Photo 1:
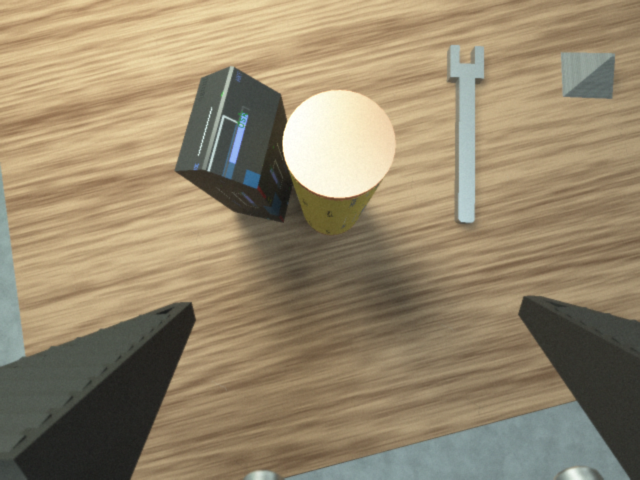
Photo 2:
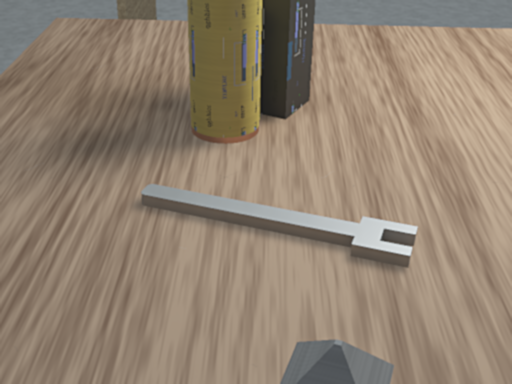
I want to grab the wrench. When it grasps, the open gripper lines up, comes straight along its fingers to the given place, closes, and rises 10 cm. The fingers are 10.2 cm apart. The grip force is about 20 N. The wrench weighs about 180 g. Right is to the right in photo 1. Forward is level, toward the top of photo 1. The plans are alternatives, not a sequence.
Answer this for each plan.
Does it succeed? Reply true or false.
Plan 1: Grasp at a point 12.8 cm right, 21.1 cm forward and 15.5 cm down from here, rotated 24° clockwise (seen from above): false
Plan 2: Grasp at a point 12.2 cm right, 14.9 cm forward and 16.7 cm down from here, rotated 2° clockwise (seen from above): true
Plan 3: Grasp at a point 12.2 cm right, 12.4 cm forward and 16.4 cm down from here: true
